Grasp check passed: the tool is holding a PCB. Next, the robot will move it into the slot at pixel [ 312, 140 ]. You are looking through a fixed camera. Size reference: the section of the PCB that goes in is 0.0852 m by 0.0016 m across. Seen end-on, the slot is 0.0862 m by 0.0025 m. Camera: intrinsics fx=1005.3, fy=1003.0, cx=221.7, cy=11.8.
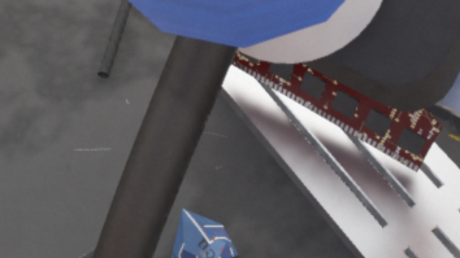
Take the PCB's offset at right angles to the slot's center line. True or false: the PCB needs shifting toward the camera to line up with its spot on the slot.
True
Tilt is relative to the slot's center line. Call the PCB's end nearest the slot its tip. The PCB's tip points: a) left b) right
a
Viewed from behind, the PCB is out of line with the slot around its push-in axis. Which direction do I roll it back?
Clockwise
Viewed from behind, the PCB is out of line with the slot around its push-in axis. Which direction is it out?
Counterclockwise
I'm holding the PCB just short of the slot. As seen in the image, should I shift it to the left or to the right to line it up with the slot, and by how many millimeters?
To the left, 1 mm
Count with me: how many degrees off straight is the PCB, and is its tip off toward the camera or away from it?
7.5 degrees, toward the camera.
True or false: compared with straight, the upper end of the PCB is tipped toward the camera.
False
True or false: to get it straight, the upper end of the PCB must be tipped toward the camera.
True
